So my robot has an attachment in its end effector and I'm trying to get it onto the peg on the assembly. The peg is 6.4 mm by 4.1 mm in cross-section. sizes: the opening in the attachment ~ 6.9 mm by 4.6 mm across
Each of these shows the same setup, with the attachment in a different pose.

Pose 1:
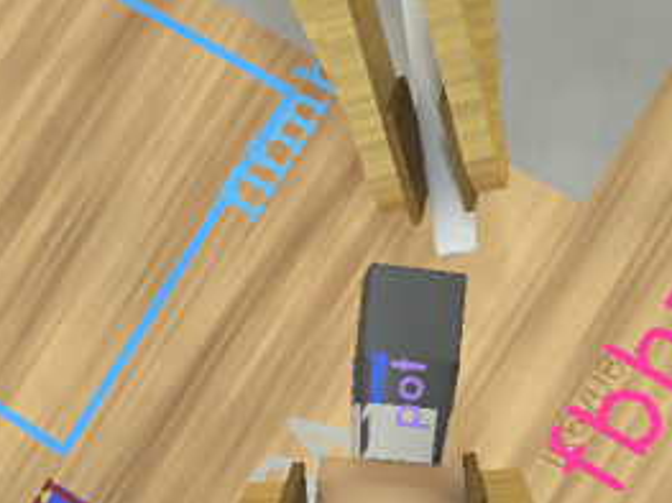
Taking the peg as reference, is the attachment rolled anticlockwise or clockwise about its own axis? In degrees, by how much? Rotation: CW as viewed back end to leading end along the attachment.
Clockwise, 22°

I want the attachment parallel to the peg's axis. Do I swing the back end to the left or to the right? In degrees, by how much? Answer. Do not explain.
Right, 13°

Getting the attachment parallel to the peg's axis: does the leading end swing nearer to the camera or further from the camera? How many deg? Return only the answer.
Further, 4°

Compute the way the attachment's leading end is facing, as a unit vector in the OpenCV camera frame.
[0.10, -0.99, 0.10]

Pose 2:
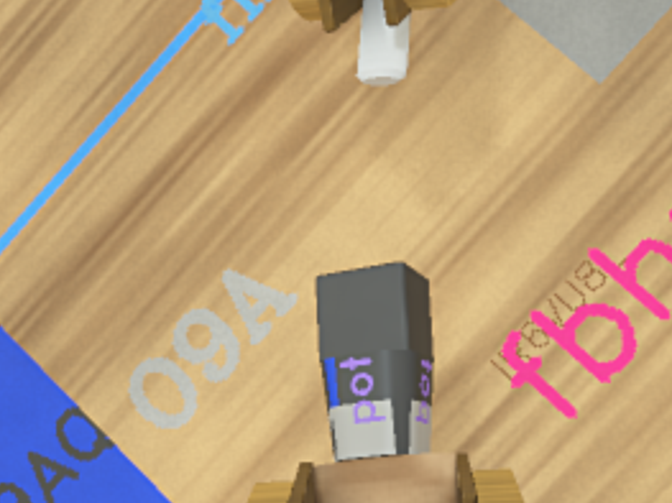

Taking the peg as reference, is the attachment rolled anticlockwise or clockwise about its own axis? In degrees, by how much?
Anticlockwise, 2°

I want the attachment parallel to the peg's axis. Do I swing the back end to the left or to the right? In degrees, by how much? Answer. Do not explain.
Left, 8°

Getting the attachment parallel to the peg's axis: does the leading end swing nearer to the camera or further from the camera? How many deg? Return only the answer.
Nearer, 3°

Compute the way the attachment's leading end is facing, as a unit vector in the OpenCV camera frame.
[-0.05, -0.99, 0.16]

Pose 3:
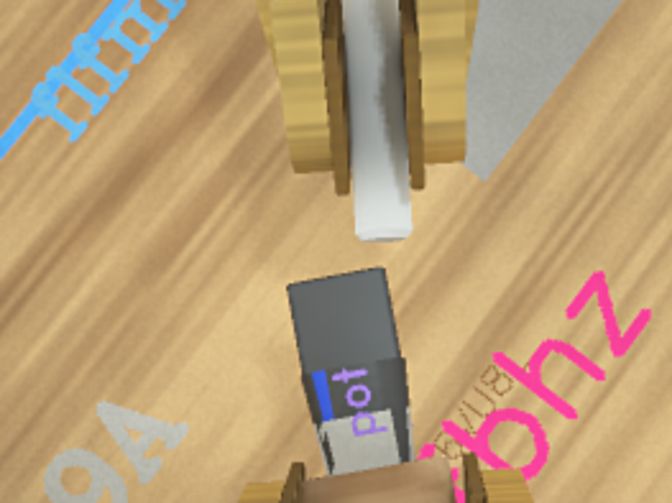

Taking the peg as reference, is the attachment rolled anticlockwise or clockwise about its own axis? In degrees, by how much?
0°

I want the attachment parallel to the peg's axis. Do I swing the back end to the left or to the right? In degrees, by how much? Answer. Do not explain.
Left, 7°

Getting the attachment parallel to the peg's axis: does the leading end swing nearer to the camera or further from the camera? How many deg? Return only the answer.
Further, 4°

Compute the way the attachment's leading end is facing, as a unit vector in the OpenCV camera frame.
[-0.18, -0.98, 0.04]
